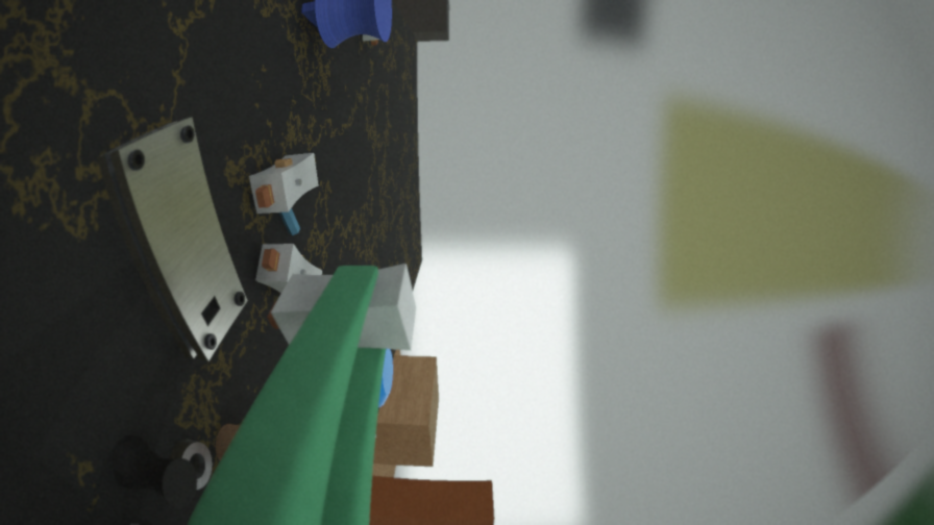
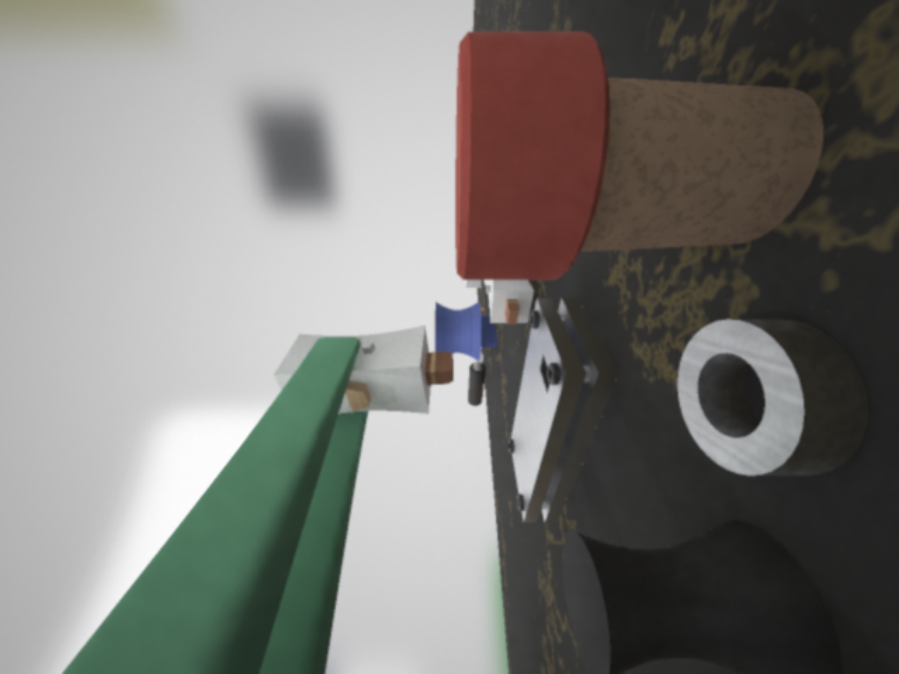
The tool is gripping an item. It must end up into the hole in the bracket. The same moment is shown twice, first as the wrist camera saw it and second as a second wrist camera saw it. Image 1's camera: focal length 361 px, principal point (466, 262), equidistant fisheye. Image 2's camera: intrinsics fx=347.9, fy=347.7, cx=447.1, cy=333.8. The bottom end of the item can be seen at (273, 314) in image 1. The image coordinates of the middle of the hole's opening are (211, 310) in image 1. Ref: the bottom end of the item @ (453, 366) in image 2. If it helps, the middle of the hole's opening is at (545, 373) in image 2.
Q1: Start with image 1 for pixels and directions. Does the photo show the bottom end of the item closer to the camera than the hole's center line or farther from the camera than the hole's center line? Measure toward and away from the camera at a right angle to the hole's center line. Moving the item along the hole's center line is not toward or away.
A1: Farther
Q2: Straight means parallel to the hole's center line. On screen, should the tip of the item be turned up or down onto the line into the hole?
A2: up
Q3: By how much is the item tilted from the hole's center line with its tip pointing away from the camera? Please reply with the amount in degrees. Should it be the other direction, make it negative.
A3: 3
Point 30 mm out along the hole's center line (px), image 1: (270, 315)
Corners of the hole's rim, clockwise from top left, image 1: (214, 296), (220, 308), (207, 326), (201, 313)
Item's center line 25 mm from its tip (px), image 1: (331, 311)
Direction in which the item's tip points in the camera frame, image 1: [-1.00, 0.09, 0.04]
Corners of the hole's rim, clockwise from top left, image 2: (543, 355), (550, 378), (547, 392), (540, 369)
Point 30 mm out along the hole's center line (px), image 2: (453, 373)
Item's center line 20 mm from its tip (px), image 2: (393, 370)
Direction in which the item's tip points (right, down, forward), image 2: [1.00, -0.07, -0.07]
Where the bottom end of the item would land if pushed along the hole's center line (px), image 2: (544, 366)
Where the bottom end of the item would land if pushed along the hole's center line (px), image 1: (214, 310)
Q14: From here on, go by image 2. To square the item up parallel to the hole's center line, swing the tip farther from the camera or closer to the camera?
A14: Farther
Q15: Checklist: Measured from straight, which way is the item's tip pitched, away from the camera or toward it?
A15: The tip is pitched 4° toward the camera.
